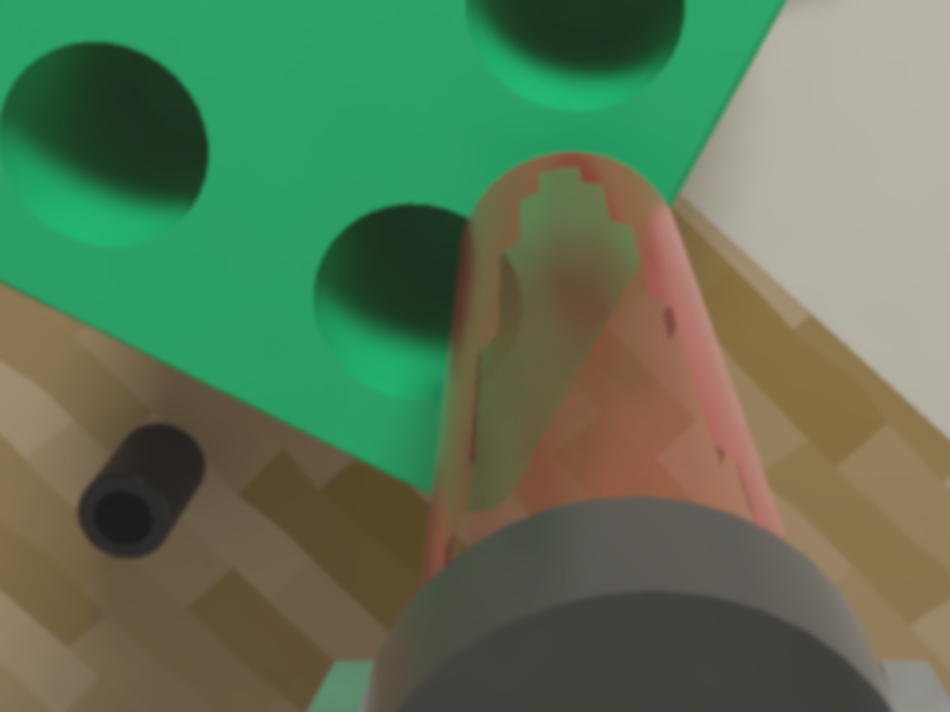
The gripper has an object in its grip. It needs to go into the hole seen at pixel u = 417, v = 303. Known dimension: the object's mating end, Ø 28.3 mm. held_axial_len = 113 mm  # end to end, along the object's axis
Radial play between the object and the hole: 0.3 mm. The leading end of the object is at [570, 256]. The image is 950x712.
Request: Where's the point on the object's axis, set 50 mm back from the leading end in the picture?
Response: [588, 414]

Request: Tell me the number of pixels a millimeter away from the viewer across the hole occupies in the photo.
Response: 6.8

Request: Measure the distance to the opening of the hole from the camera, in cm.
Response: 21.6 cm

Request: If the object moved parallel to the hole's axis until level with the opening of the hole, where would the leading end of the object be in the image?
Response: [576, 231]

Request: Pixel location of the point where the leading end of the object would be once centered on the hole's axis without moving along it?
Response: [403, 331]

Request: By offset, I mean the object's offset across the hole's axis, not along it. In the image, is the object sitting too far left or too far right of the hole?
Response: Right

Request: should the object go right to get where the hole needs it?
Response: no

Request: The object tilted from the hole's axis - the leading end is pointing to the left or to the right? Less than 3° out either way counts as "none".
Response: left

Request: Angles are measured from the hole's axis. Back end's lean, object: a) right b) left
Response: a

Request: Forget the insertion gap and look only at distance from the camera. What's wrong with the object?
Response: Too close to the camera.

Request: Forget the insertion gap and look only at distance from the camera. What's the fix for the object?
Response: Move it away from the camera.

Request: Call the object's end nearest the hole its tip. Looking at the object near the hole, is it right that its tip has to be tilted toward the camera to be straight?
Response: Yes

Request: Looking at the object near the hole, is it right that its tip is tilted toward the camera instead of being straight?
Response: No
